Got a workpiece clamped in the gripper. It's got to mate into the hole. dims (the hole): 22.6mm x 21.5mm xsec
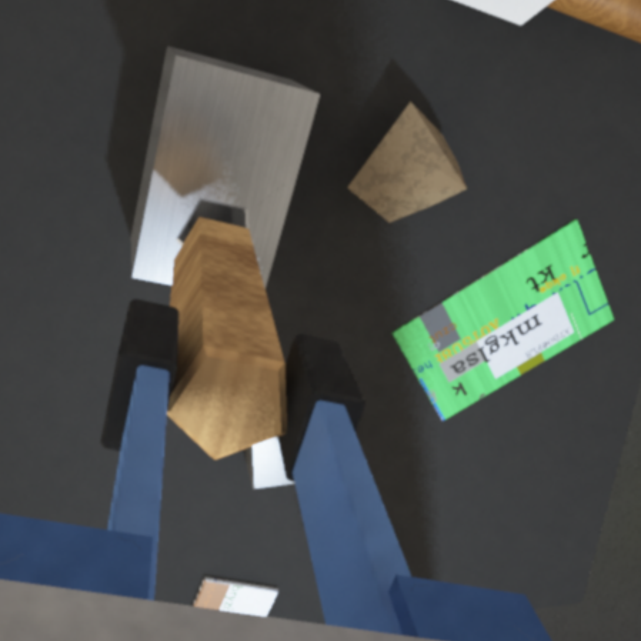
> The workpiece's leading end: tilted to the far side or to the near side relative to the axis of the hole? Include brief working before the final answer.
If it were straight, the workpiece would be seen about 20° from end-on
It's seen about 17° from end-on
Its tail end leans 20 - 17 = 3° to the near side, so its leading end points to the far side
=> far side
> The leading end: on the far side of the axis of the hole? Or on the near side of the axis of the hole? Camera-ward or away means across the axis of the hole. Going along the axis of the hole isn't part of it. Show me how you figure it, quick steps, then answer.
Leading end at (216, 254), hole at (216, 235)
Gap along the axis ≈ 27.7 mm
Pushed straight in, it lands at (205, 226)
Its miss has a component of 12.4 px to the near side
Scale that way ≈ 3.11 px/mm
Offset = 12.4 / 3.11 = 4.0 mm
=> near side
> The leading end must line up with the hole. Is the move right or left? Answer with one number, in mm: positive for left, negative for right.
-2.1
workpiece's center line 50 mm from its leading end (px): (222, 325)
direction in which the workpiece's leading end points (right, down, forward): [-0.07, -0.44, 0.89]
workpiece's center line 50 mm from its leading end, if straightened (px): (243, 329)
